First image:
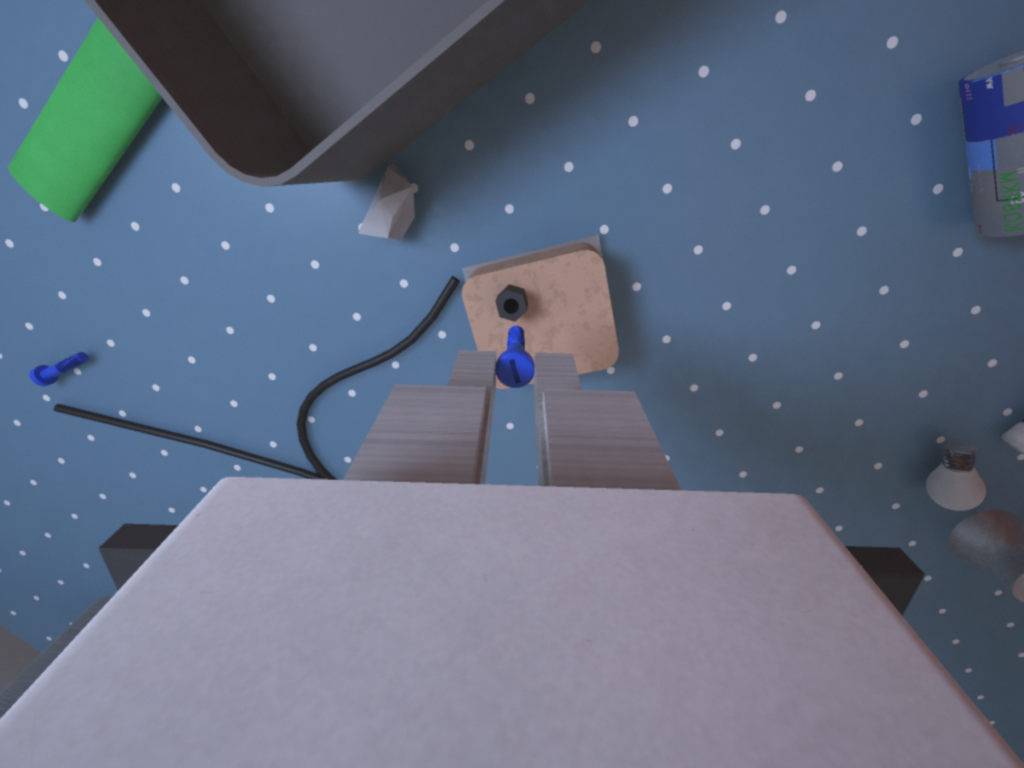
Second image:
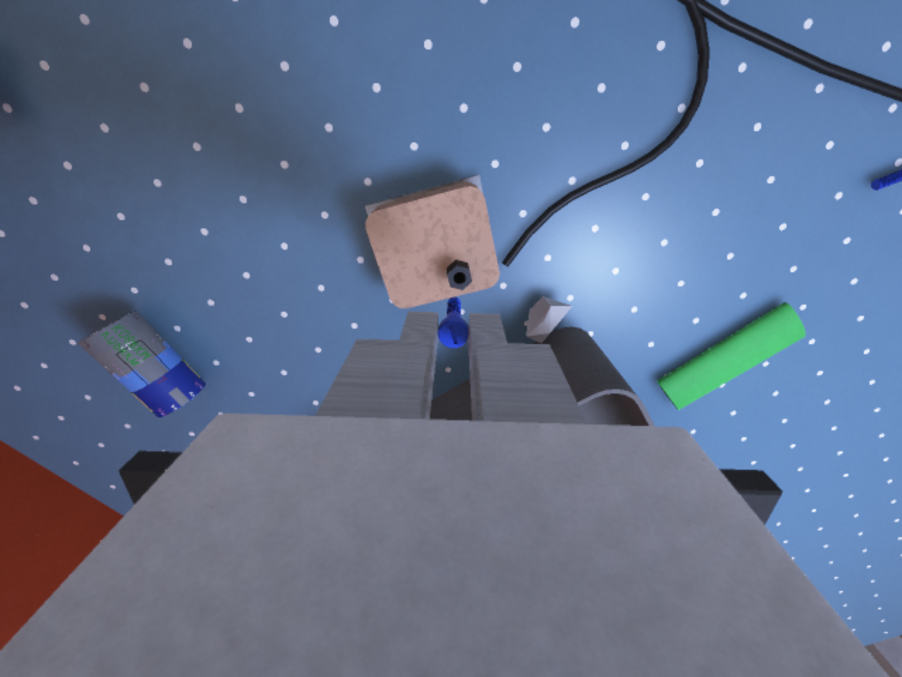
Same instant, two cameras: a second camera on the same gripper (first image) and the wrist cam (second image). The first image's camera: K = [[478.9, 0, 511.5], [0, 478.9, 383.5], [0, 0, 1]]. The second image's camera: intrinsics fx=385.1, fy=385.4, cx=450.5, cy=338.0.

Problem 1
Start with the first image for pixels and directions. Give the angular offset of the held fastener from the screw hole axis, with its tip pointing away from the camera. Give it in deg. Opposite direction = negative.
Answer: -1
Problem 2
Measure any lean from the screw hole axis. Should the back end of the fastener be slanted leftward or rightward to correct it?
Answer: It should be slanted leftward.
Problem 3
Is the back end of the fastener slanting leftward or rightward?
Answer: It slants rightward.
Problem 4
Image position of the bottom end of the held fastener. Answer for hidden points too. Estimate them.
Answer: [516, 333]
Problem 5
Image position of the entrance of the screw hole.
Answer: [511, 306]
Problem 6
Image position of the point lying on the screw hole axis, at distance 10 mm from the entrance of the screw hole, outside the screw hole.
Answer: [509, 312]
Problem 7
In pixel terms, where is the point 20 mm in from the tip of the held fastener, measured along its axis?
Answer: [515, 354]
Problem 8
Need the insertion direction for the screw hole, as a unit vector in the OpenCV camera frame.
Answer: [0.07, -0.41, 0.91]
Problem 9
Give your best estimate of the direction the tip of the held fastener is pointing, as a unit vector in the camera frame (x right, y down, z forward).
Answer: [0.02, -0.43, 0.90]
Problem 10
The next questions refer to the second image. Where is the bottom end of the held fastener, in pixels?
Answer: [454, 302]
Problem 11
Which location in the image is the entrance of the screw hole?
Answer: [459, 278]
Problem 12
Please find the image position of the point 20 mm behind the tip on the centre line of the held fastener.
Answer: [453, 320]
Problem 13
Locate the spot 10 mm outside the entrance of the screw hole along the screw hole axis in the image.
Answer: [460, 284]
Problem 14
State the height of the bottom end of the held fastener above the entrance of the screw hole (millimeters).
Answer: 34.8 mm
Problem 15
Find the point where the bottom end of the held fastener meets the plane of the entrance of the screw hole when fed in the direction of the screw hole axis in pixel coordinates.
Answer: [451, 277]
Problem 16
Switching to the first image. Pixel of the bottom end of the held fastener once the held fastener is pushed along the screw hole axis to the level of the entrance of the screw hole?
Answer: [521, 307]
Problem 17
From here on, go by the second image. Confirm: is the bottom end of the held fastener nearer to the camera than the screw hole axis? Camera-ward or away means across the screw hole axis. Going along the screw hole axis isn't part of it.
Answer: Yes
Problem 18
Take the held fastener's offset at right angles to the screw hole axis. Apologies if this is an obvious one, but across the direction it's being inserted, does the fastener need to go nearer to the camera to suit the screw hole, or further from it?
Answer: further
